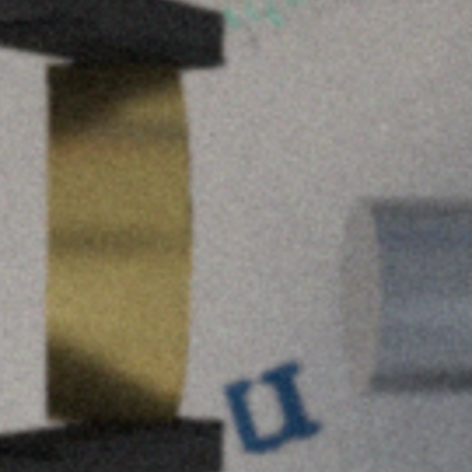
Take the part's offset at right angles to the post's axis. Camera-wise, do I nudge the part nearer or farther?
farther

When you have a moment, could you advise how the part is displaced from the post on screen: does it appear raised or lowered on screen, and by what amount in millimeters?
Raised, 6.4 mm

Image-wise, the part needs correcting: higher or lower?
Lower

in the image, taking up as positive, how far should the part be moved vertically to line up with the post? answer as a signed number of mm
-6.4 mm
